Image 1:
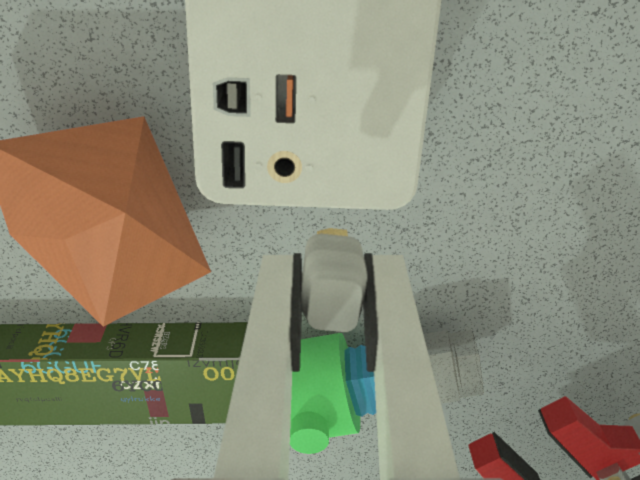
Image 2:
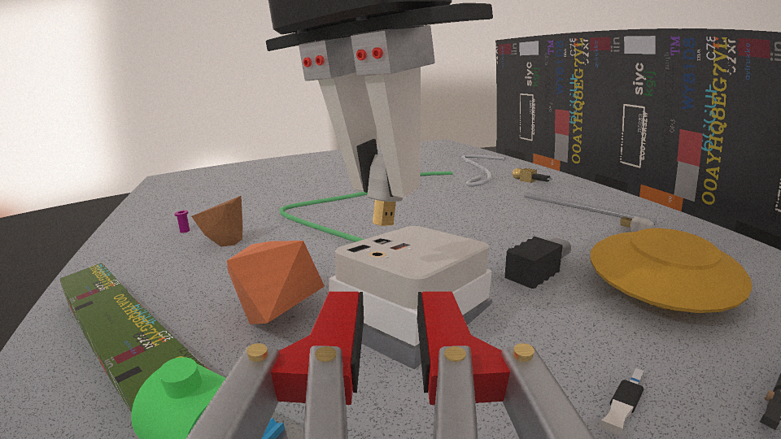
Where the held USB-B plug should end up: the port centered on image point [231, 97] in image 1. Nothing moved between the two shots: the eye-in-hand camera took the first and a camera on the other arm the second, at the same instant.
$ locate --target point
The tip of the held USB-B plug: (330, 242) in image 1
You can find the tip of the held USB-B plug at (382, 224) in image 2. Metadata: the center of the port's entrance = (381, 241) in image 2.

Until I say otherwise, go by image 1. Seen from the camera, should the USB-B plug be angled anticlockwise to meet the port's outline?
Yes
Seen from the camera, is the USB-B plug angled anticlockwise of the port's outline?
No
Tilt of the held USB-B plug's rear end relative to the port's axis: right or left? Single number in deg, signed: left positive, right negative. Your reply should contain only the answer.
1
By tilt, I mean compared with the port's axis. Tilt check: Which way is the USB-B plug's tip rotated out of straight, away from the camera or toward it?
The tip is rotated 7° away from the camera.
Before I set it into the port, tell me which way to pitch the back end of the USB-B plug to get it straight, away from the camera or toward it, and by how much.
Away from the camera by 7°
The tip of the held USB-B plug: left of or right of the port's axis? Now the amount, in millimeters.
right, 29 mm
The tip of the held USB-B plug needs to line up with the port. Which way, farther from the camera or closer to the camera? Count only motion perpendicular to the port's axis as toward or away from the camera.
closer
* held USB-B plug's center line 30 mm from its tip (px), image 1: (334, 299)
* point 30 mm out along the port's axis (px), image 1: (215, 140)
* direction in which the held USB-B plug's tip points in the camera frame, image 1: [-0.02, -0.38, 0.93]
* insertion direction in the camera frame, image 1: [-0.01, -0.49, 0.87]
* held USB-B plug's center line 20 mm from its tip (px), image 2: (386, 182)
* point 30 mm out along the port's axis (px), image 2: (383, 190)
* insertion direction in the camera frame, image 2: [-0.03, 0.97, 0.25]
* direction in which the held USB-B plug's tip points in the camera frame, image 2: [-0.11, 0.98, 0.16]
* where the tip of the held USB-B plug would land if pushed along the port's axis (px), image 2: (381, 265)
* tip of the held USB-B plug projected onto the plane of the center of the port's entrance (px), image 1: (329, 204)
